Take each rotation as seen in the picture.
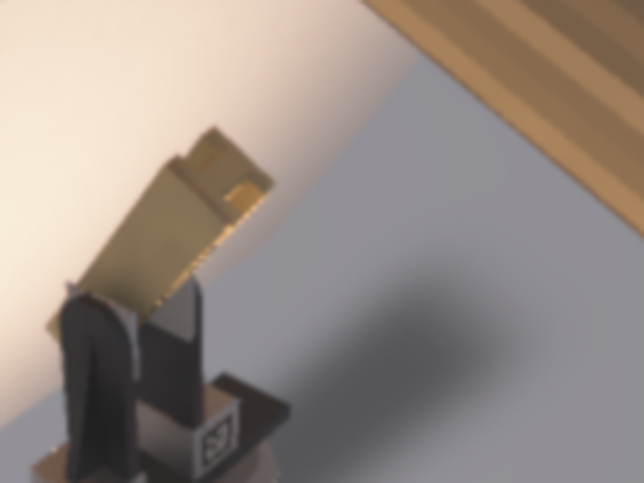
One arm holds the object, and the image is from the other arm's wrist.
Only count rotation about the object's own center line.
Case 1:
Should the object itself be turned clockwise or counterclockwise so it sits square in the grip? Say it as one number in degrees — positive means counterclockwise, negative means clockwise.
-7
